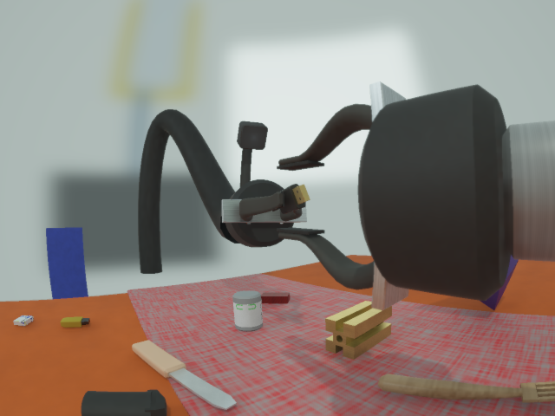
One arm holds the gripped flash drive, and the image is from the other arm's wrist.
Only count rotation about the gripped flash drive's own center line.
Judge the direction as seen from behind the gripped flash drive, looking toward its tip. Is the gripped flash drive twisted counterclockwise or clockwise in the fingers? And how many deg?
clockwise, 19.5°
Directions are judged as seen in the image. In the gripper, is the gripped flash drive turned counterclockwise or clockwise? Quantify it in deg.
counterclockwise, 19.5°
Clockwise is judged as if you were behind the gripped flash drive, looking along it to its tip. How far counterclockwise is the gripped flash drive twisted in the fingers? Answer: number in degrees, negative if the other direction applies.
-19.5
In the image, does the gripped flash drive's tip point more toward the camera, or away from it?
toward
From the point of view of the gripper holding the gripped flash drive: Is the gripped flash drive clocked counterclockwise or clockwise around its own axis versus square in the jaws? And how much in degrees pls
clockwise, 19.5°
